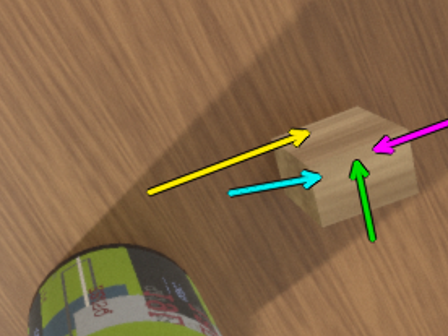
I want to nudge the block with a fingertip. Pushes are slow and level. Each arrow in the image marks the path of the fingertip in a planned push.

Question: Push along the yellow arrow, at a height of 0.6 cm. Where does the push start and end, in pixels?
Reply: From (149, 192) to (306, 133)

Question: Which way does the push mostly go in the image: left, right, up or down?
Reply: right

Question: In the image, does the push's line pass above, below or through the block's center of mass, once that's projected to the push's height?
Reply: Above it

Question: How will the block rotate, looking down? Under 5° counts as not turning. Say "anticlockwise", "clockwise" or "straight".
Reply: clockwise
